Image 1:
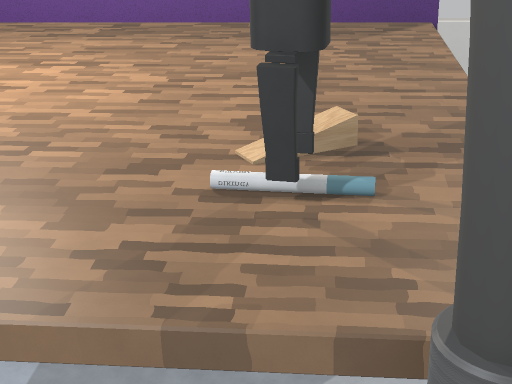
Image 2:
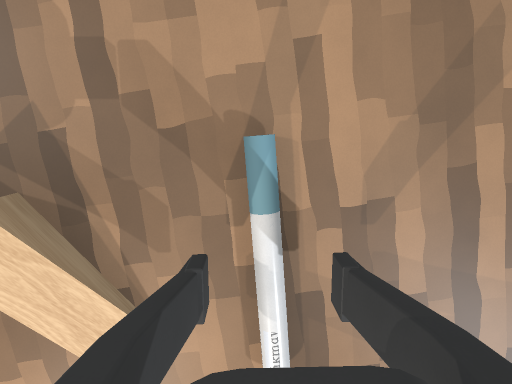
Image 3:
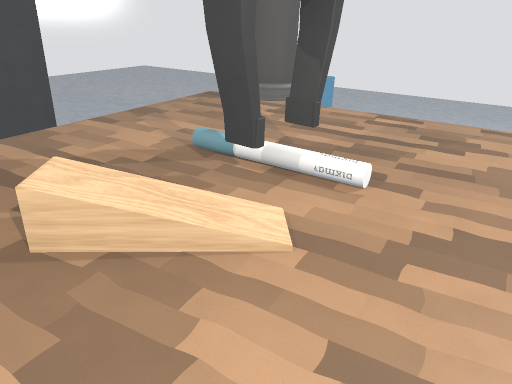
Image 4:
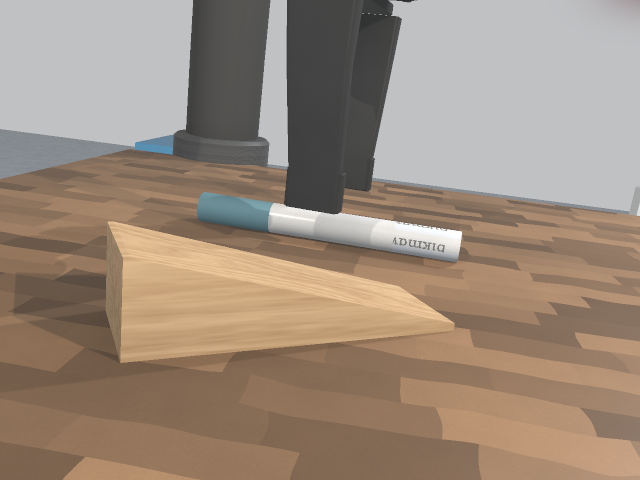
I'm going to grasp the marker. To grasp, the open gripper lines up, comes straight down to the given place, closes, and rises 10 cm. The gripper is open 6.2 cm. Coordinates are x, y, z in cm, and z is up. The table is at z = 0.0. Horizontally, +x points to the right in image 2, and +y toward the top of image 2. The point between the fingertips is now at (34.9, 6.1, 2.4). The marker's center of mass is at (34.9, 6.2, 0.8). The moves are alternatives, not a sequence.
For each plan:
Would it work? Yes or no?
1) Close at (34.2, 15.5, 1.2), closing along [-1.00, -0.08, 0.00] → No
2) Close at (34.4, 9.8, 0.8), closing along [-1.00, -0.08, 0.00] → Yes
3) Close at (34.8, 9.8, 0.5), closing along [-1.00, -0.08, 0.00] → Yes
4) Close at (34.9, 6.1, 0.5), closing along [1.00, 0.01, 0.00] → Yes
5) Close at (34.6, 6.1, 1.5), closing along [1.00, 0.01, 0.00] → No
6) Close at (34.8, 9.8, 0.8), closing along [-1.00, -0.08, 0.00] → Yes
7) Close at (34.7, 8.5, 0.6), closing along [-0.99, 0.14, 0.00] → Yes
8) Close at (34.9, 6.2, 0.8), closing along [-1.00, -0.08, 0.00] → Yes
